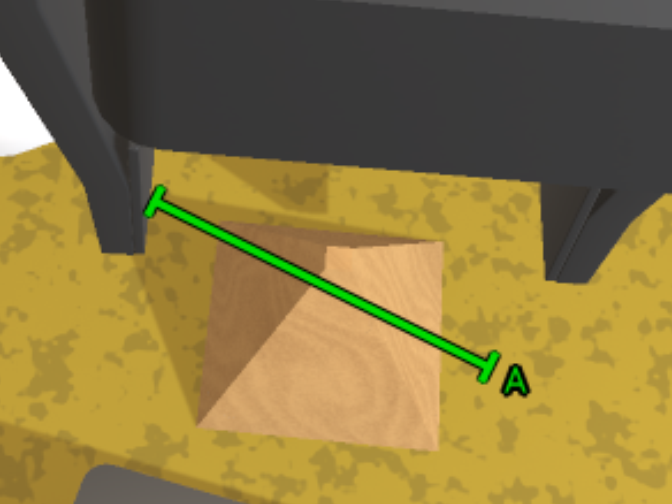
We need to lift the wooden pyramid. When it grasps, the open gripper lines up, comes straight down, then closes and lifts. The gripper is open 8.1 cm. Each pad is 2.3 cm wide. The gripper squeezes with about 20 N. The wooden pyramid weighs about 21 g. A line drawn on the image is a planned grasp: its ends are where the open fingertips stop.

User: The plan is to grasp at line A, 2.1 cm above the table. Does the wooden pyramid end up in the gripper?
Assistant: No.
